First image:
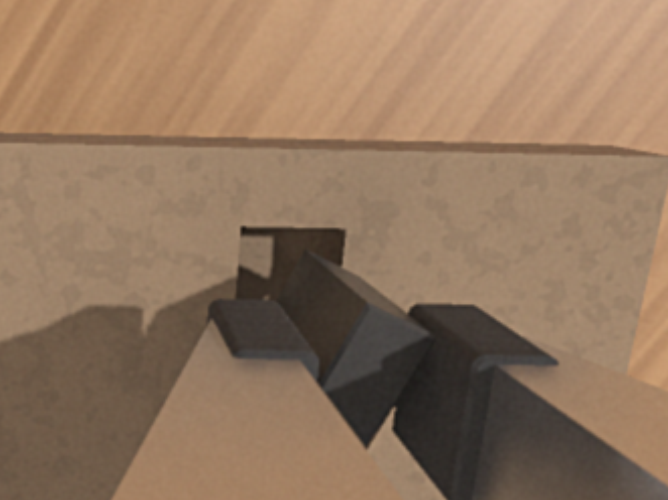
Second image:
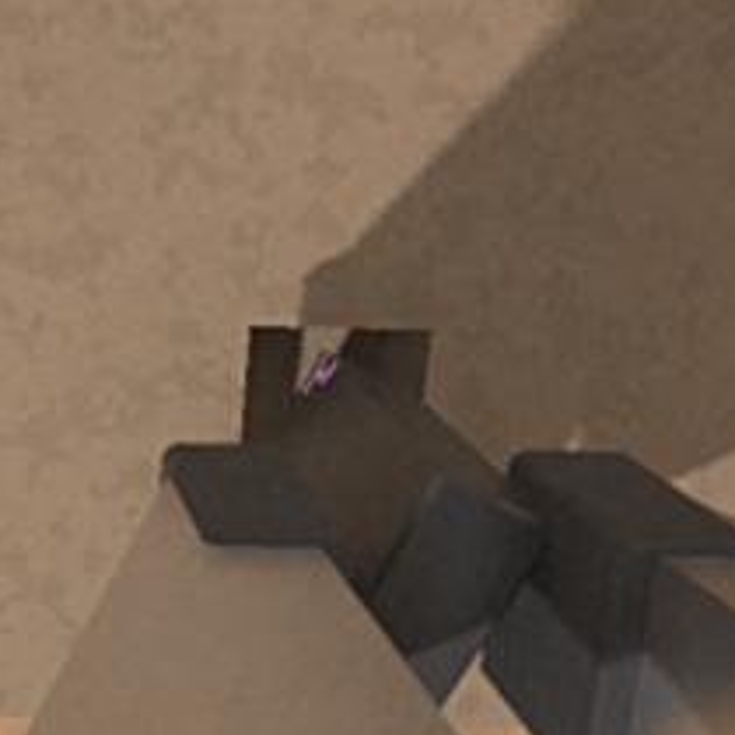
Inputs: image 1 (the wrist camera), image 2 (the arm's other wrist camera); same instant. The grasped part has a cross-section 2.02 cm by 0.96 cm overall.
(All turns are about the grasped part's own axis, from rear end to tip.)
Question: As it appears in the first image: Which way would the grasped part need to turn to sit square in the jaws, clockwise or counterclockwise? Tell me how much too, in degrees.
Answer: Counterclockwise, 25°
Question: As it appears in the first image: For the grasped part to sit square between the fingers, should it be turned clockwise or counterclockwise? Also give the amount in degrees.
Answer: Counterclockwise, 25°
